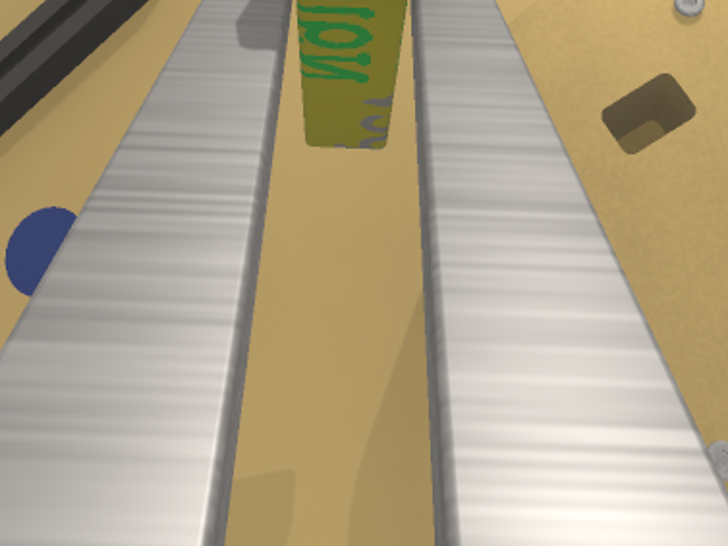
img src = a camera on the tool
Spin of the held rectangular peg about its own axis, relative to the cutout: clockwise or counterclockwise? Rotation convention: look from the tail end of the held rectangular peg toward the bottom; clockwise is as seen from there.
clockwise

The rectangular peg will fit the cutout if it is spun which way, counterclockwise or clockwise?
counterclockwise

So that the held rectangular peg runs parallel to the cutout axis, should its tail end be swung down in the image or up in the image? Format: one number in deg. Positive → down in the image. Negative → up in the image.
3.0

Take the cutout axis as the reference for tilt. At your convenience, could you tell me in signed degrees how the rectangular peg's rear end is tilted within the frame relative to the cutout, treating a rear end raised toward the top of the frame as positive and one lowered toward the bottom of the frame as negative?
+3.0°

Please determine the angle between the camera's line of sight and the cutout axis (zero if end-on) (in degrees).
15.8

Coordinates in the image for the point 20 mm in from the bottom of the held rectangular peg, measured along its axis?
[348, 75]

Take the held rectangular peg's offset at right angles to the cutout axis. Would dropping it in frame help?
No

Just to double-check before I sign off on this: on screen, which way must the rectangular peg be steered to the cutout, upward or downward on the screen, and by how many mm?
Upward, 1.0 mm

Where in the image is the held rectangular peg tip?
[346, 123]

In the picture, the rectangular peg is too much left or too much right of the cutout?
Too much left

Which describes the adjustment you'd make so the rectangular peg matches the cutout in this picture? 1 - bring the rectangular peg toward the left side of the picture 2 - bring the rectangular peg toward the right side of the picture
2

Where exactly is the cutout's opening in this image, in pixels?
[648, 113]

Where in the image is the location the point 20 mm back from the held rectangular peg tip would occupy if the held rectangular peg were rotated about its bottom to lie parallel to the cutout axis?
[320, 84]

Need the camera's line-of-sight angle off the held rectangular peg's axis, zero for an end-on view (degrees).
17.7

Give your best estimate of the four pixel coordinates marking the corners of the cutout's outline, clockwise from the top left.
[597, 113], [667, 69], [700, 113], [628, 158]

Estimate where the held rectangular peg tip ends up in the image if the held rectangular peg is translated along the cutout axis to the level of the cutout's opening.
[352, 132]

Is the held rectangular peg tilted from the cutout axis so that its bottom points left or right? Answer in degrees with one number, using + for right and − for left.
-10.3

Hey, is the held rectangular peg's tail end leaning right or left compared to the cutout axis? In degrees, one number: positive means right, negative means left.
10.3

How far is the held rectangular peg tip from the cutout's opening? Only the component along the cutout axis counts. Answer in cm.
0.49 cm

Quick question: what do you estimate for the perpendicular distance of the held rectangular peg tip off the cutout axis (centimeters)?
4.35
